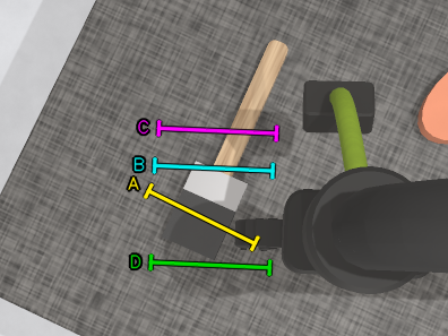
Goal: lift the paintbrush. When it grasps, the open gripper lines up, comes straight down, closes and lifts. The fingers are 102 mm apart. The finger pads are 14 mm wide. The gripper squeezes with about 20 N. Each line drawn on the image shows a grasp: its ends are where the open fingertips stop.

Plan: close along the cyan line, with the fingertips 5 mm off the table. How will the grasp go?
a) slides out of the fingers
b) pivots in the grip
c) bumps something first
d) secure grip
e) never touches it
d
